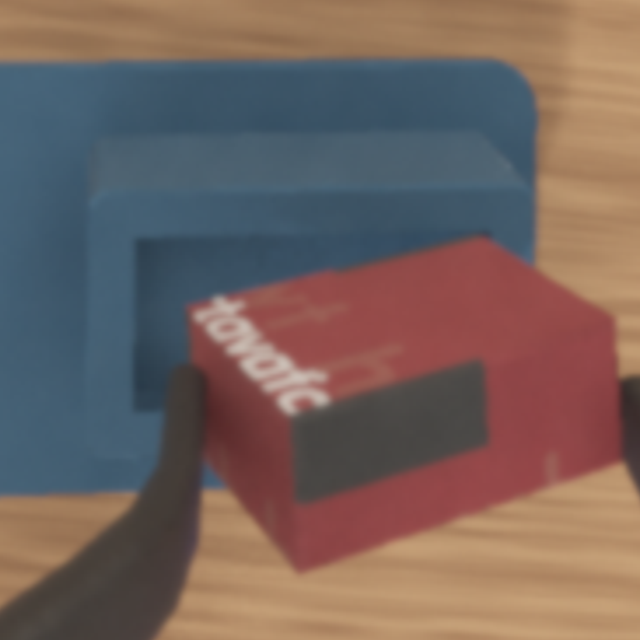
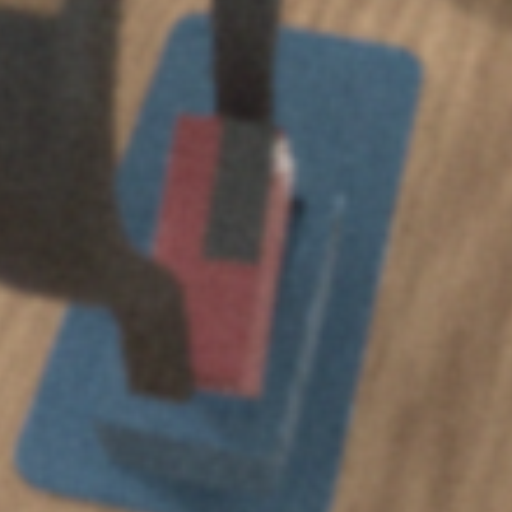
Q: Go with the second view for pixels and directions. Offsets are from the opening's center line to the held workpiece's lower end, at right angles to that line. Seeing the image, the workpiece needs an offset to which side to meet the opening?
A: The left
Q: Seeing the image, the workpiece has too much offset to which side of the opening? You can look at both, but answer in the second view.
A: The right
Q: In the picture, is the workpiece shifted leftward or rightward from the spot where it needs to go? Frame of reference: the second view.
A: It's shifted rightward.
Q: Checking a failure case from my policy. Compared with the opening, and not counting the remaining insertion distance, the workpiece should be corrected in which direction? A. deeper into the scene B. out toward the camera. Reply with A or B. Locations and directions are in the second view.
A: A
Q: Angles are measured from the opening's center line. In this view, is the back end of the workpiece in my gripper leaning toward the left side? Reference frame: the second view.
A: Yes
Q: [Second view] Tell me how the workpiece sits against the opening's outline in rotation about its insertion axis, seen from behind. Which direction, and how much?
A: Counterclockwise, 4 degrees
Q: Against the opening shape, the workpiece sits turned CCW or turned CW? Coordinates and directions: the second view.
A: CCW
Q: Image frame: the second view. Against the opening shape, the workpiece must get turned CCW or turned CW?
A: CW
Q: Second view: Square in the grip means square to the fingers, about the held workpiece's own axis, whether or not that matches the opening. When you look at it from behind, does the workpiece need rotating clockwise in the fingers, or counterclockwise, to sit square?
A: clockwise
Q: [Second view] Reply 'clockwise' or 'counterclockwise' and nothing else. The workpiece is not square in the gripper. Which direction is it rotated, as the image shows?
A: counterclockwise
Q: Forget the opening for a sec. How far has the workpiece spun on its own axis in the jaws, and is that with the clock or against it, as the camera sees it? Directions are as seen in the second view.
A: 4 degrees against the clock
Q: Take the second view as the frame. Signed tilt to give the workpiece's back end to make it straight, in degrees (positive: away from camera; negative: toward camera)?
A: +18°
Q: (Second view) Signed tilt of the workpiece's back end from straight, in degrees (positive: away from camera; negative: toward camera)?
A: -18°
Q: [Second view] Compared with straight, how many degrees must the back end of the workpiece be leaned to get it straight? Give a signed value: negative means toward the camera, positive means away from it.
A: +18°
